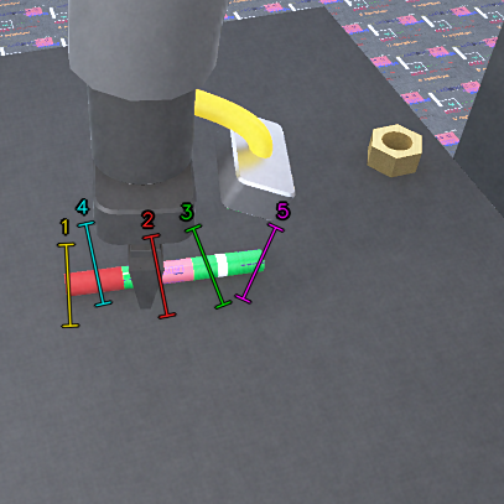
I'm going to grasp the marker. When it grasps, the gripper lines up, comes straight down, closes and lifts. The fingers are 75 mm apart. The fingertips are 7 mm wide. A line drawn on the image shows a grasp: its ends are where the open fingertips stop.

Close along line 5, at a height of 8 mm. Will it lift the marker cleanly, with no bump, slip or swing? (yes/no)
no
